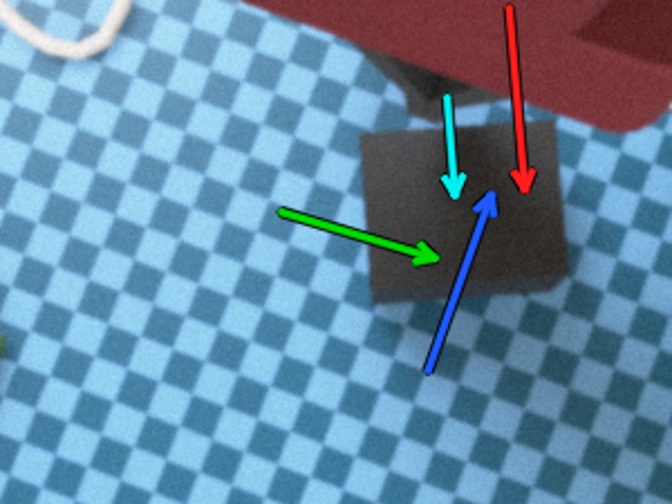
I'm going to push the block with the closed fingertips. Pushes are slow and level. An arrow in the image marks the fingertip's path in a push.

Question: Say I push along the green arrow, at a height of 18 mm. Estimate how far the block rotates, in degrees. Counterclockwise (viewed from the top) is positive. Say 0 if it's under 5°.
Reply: 14
